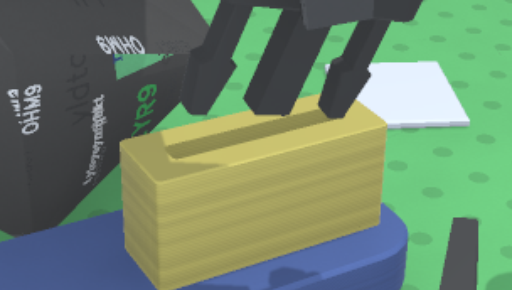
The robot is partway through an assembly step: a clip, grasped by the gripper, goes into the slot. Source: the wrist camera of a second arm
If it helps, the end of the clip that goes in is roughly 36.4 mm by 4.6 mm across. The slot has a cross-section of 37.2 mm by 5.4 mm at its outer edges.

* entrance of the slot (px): (257, 131)
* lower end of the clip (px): (265, 109)
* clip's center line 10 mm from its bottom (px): (287, 61)
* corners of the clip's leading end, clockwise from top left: (177, 98), (331, 104), (344, 119), (189, 115)
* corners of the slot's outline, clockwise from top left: (161, 147), (332, 105), (347, 116), (174, 160)
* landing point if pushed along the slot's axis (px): (263, 174)
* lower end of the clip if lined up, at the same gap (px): (258, 69)

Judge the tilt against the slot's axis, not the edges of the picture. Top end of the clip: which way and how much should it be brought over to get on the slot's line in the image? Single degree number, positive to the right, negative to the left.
-21°

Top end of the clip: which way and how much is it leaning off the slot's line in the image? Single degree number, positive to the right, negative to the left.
21°

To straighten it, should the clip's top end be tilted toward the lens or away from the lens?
Away from the lens, 3 degrees.

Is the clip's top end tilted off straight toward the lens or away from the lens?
Toward the lens, 3 degrees.

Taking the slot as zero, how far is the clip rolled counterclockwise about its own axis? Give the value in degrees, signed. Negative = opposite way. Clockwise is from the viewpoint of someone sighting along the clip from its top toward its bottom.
1

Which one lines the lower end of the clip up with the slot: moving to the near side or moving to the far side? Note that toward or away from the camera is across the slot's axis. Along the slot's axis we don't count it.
far side

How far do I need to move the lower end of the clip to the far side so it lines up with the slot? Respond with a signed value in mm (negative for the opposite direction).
16.0
